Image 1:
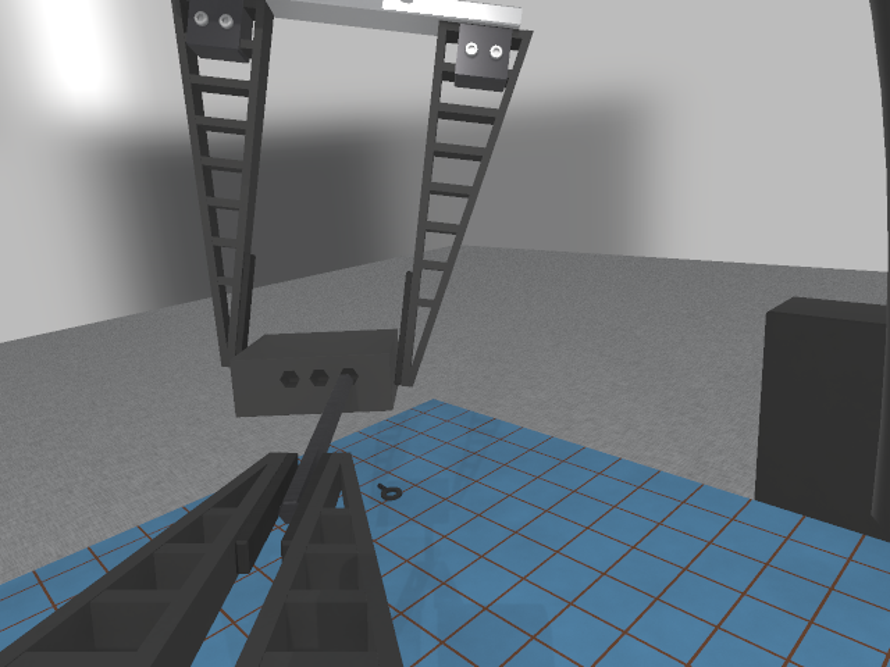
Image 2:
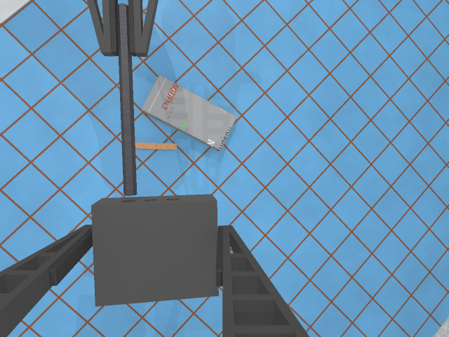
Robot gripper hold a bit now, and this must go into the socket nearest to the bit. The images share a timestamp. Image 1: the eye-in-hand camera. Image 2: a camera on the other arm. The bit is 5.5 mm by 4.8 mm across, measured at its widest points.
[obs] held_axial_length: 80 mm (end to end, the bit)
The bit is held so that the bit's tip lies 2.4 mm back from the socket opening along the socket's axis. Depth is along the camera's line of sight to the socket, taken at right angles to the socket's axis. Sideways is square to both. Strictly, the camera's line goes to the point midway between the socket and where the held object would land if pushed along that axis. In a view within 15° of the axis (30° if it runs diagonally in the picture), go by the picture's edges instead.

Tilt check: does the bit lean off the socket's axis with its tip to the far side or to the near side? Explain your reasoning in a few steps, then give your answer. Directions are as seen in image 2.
If it were straight, the bit would be seen about 82° from end-on
It's seen about 85° from end-on
Its back end leans 85 - 82 = 3° to the far side, so its tip points to the near side
=> near side

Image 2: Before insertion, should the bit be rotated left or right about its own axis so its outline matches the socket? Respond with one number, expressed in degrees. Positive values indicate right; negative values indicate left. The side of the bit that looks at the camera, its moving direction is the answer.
-2

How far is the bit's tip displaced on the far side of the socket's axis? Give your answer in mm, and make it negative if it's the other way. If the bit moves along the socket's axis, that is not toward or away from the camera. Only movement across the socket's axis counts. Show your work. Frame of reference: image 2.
Image 2: tip at (130, 195), socket at (128, 201)
Image 1: tip at (345, 381), socket at (348, 376)
Let g be the gap along the axis, d the offset away from image 2's camera, and s the offset to the right in image 2
s ≈ 1.0 mm
In image 2 it looks 2.4 mm out along the axis: 0.99 g + 0.15 d = 2.4
In image 1 it looks 1.7 mm out along the axis: 0.3 g + 0.75 d + 0.59 s = 1.7
Solving: g = 2.3 mm, d = 0.5 mm
=> 0.5
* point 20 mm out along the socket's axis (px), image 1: (339, 395)
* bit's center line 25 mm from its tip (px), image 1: (333, 409)
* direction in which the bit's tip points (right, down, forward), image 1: [-0.02, -0.24, 0.97]
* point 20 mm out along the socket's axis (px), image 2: (126, 154)
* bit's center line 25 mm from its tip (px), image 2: (128, 136)
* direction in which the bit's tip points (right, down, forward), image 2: [0.03, 1.00, 0.02]
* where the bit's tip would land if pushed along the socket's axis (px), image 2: (130, 200)
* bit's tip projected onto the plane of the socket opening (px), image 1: (346, 379)

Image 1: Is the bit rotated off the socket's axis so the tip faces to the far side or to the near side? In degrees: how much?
near side, 2°

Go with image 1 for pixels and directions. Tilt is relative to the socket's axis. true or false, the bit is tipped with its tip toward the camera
true

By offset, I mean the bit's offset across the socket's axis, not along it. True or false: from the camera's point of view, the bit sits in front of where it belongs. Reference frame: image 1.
False

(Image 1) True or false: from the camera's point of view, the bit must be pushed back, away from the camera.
False

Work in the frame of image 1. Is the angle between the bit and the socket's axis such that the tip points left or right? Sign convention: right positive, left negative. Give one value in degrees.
-2

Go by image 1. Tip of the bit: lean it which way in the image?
Right
